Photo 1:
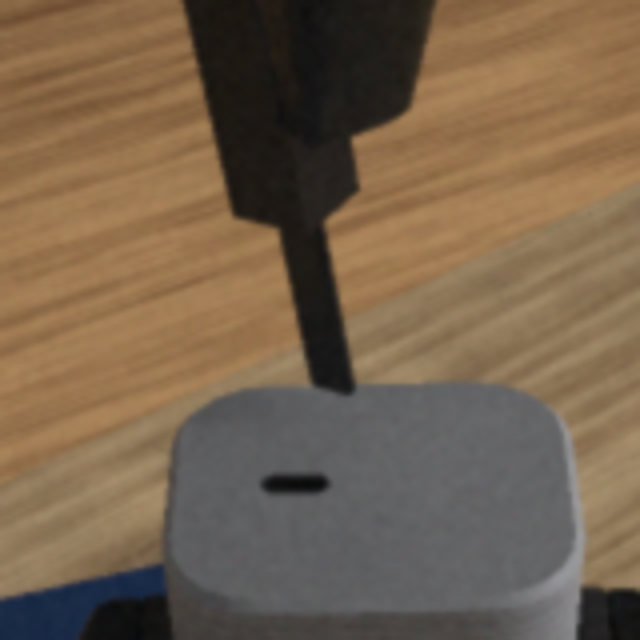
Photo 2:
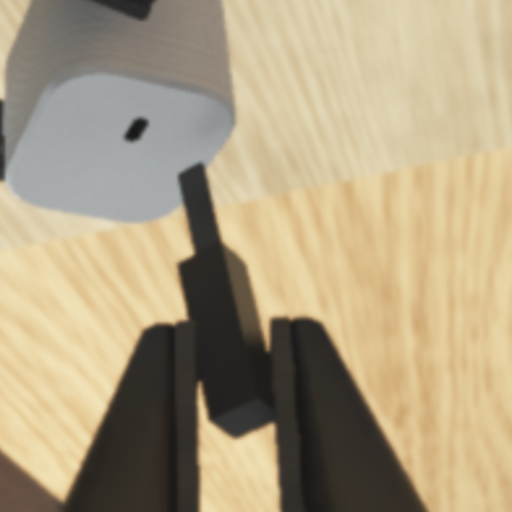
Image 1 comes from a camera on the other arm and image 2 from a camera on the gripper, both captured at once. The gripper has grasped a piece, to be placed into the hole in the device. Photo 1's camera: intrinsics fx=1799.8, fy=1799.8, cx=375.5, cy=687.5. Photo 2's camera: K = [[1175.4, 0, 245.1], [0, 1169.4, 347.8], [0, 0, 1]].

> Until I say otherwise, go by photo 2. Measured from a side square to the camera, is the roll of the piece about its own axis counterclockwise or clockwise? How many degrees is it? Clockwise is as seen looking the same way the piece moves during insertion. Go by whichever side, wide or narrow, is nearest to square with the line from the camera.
Unclear from this view: probably between 11° counterclockwise and 40° counterclockwise. I'd look again from closer, or from another side.
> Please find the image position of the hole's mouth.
(136, 130)
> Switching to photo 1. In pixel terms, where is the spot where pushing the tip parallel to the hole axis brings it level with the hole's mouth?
(334, 409)
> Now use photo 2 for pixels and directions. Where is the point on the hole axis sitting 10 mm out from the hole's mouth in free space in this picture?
(141, 201)
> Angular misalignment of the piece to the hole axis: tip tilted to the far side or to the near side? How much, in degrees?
far side, 6°
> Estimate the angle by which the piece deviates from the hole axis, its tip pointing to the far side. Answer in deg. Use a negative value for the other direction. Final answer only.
+6
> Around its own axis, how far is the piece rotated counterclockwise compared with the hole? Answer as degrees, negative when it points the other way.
-35
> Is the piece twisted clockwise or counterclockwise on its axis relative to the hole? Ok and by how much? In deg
clockwise, 35°
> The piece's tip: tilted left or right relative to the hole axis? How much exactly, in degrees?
left, 5°
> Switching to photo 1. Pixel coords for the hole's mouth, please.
(295, 483)
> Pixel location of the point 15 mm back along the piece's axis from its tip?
(294, 195)
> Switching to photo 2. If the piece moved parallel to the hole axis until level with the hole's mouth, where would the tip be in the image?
(189, 156)
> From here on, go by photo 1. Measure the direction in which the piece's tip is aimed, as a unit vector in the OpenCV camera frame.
[0.15, 0.69, 0.71]
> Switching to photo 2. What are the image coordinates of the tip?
(190, 169)
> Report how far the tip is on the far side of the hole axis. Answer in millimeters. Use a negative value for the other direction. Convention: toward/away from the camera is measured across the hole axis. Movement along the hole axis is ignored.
+5.7
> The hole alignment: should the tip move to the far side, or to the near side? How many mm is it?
near side, 5.7 mm
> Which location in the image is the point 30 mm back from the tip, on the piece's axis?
(236, 377)
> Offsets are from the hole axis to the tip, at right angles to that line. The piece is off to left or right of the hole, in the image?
Right
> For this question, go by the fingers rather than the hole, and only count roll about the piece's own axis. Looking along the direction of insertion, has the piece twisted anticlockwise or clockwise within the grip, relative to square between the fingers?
anticlockwise
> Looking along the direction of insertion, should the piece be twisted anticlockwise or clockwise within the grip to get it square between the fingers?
clockwise
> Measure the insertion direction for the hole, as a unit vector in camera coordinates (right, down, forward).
[-0.10, -0.88, 0.46]
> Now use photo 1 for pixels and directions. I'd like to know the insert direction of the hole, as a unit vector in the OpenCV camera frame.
[0.01, 0.68, 0.74]
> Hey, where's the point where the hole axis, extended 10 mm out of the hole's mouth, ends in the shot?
(287, 364)
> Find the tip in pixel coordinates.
(333, 386)
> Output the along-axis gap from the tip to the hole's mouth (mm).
2.0 mm
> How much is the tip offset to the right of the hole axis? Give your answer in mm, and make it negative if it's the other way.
+3.0
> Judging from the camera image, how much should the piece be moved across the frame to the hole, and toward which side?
3.0 mm toward the left
